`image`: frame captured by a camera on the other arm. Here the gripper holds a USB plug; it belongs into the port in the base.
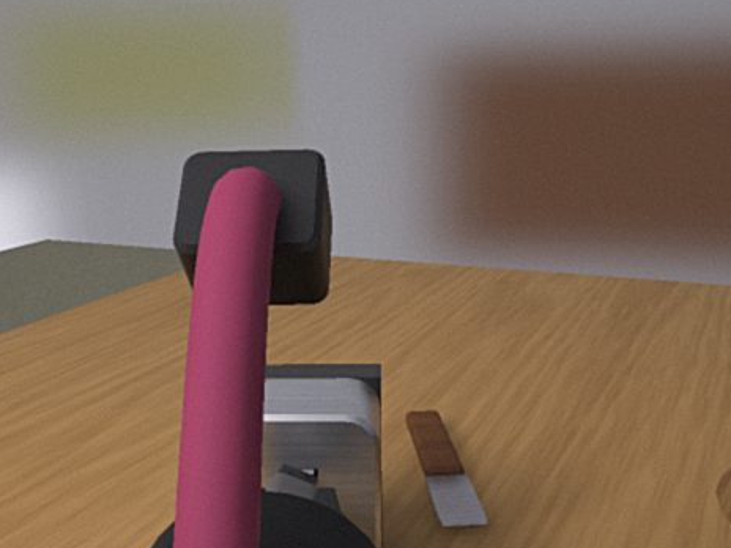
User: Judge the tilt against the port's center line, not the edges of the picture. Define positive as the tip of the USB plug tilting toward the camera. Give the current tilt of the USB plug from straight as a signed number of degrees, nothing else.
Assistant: -5
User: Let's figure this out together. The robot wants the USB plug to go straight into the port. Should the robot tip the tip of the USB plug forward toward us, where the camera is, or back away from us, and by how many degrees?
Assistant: Forward toward us, 5 degrees.
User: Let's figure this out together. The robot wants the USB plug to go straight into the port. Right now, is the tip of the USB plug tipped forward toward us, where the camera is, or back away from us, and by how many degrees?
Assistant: Back away from us, 5 degrees.
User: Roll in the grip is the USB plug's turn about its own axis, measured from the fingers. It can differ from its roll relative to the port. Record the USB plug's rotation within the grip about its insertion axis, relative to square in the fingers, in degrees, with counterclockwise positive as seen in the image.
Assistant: -22°
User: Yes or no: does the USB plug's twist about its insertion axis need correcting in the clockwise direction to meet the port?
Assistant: No
